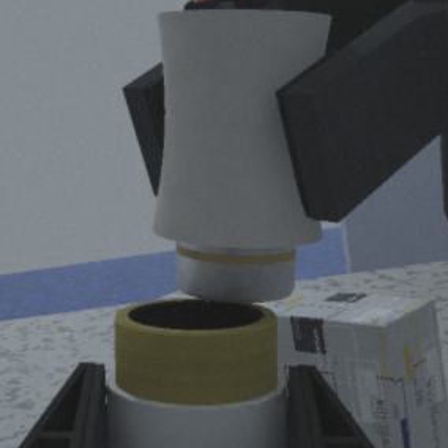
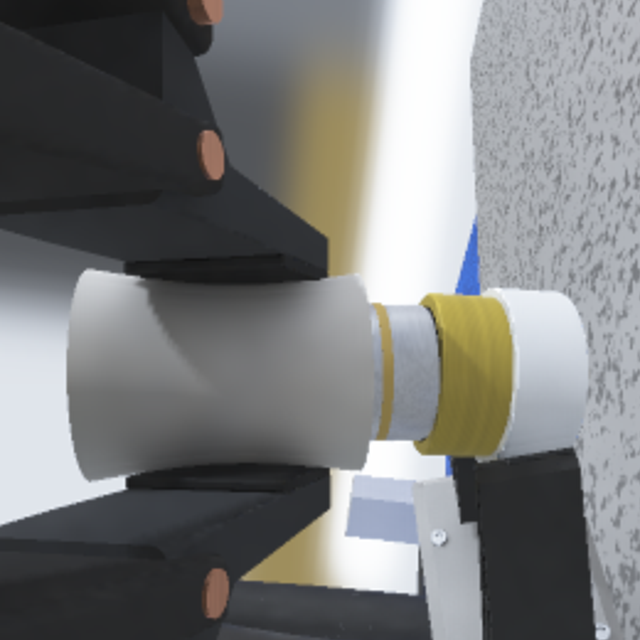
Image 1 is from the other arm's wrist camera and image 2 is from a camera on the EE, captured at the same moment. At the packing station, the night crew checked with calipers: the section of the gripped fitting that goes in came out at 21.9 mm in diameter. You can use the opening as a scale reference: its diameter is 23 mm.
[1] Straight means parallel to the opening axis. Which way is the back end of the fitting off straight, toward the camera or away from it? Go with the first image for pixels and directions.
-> Toward the camera, by 1.9°.

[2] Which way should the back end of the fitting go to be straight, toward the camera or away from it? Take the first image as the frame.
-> Away from the camera, by 1.9°.

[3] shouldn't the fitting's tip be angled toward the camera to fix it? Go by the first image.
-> yes

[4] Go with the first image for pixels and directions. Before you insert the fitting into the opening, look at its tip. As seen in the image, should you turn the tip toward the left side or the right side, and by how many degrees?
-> The right side, 2.2 degrees

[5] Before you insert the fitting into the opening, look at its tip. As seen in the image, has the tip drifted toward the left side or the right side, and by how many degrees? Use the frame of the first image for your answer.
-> The left side, 2.2 degrees

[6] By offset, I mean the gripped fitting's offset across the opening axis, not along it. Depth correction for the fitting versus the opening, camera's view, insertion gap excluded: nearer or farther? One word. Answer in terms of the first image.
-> nearer

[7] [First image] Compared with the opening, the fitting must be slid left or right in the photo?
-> Left
